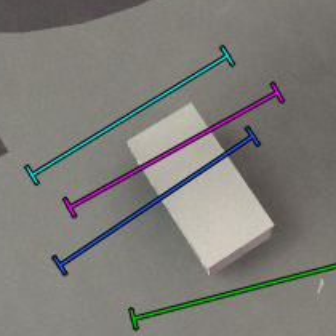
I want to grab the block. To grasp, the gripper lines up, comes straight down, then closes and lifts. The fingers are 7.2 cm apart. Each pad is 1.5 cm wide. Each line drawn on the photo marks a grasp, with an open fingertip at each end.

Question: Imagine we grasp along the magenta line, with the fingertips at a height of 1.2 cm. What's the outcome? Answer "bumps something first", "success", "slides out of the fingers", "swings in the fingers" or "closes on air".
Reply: success
